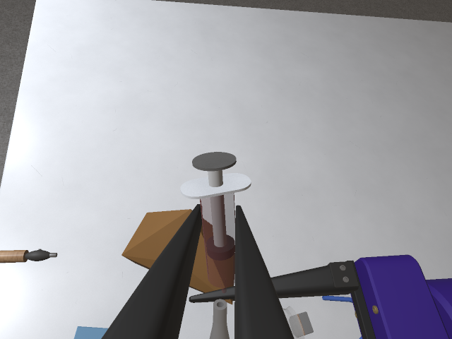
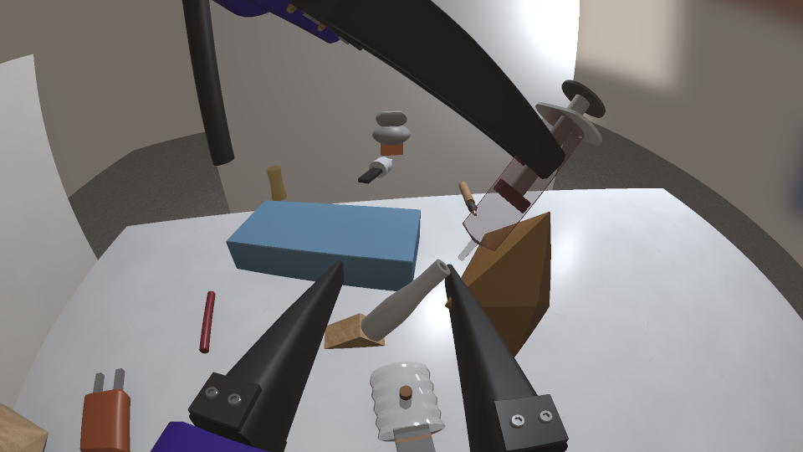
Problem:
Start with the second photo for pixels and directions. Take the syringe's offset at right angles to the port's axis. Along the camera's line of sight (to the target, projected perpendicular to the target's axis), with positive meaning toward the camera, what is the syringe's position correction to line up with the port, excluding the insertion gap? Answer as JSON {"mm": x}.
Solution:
{"mm": -2}
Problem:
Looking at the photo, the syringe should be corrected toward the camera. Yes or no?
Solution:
No
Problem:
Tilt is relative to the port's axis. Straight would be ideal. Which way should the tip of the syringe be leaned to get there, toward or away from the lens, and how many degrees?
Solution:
Away from the lens, 1.8°
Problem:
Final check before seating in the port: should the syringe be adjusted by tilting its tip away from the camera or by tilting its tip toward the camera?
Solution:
It should be adjusted by tilting its tip 1.8° away from the camera.
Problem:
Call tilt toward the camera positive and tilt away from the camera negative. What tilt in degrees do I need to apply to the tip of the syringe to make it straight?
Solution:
-1.8°
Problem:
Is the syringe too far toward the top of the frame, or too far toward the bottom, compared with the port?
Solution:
Too far toward the bottom
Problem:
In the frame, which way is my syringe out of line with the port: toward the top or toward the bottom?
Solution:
bottom
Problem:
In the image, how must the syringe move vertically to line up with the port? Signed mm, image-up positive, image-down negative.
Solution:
+3 mm
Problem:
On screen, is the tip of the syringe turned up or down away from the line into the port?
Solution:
down
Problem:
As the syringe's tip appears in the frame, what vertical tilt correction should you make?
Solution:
Tip tilted up
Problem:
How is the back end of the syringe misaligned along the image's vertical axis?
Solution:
Tilted up
